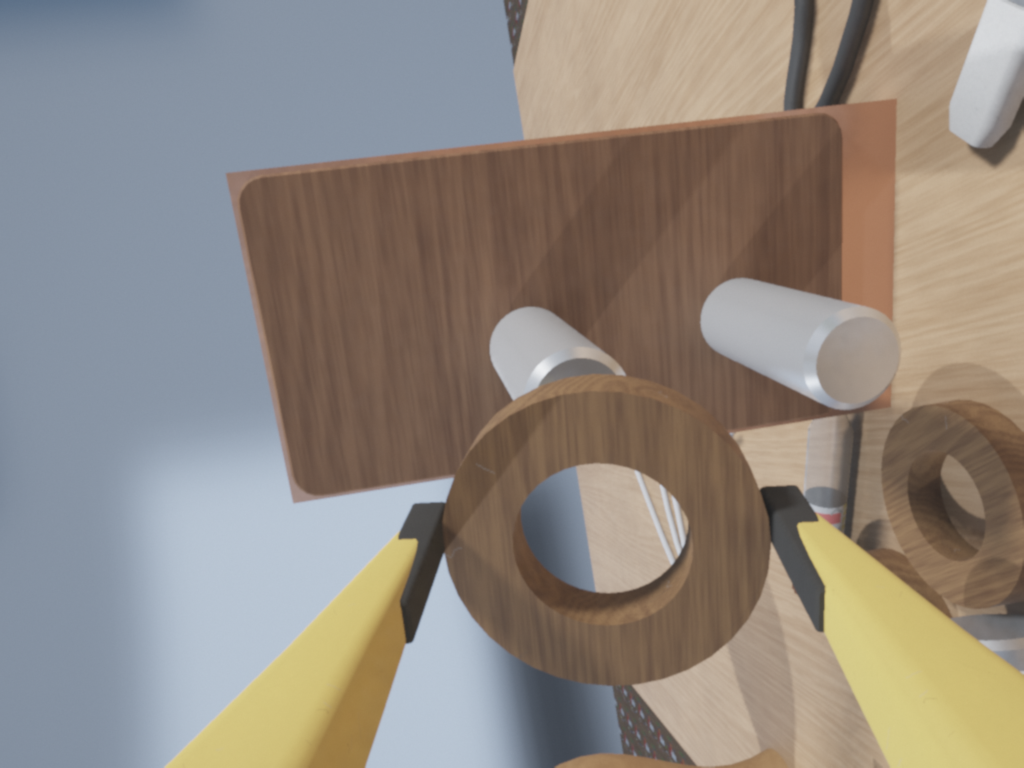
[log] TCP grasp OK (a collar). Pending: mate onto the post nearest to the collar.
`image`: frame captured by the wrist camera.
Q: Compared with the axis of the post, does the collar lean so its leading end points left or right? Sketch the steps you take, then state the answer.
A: Leading end at (603, 519)
10 mm back along its center line: (601, 544)
If it were straight, that would be at (617, 542)
The difference has a component of 15.8 px left
At about 5.39 px/mm, that's 15.8 / 5.39 = 2.9 mm
Its back end leans asin(2.9 / 10) = 17° that way, so its leading end points right
Answer: right
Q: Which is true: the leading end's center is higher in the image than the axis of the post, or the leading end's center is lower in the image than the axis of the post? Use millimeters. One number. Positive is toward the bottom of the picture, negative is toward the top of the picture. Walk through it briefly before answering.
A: Leading end at (603, 519), post at (579, 403)
Gap along the axis ≈ 24.8 mm
Pushed straight on, it lands at (574, 473)
Its miss has a component of 70.0 px toward the bottom of the picture
Scale that way ≈ 4.28 px/mm
Offset = 70.0 / 4.28 = 16.4 mm
Answer: 16.4
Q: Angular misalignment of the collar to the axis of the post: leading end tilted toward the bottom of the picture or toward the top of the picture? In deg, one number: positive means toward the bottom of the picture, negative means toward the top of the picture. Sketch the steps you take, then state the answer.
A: Leading end at (603, 519)
10 mm back along its center line: (601, 544)
If it were straight, that would be at (617, 542)
The difference has a component of 2.0 px toward the bottom of the picture
At about 5.09 px/mm, that's 2.0 / 5.09 = 0.4 mm
Its back end leans asin(0.4 / 10) = 2° that way, so its leading end points toward the top of the picture
Answer: -2
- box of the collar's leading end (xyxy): [455, 374, 758, 648]
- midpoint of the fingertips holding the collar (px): (600, 510)
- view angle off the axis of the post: 21°
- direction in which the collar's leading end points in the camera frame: [0.15, -0.28, 0.95]
